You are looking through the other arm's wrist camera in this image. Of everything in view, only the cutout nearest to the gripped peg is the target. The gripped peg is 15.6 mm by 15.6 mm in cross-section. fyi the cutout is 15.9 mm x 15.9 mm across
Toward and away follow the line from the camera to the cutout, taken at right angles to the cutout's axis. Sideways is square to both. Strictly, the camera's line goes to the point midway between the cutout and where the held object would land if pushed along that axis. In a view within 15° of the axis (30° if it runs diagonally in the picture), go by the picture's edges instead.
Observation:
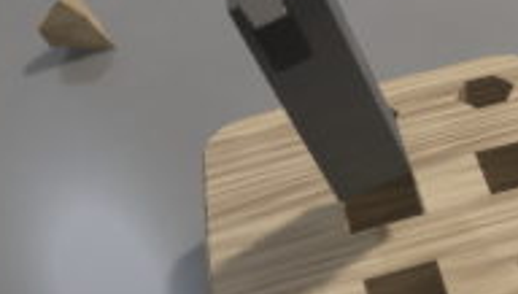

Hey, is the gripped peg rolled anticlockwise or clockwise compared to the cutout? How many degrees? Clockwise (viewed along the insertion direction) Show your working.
Across its lower end, its midline runs from (333, 176) to (404, 145)
Matched to the cutout, that would run from (333, 176) to (404, 145)
So it's rolled about 0°
Answer: 0 degrees
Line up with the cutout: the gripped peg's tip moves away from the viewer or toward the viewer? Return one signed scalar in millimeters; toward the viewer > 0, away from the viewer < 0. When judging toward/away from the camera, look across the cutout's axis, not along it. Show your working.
Lower end at (368, 161), cutout at (380, 199)
Gap along the axis ≈ 10.8 mm
Pushed straight in, it lands at (378, 202)
Its miss has a component of 2.4 px toward the viewer
Scale that way ≈ 2.99 px/mm
Offset = 2.4 / 2.99 = 0.8 mm
Answer: -0.8
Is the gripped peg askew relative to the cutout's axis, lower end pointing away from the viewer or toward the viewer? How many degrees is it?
away, 6 degrees
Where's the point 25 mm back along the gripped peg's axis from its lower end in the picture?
(320, 71)
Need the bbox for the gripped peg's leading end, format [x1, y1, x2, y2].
[327, 121, 412, 203]
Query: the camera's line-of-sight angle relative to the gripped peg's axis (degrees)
49 degrees
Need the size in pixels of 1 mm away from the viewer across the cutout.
3.0
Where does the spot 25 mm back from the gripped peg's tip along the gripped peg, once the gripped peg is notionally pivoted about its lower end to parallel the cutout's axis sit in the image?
(343, 55)
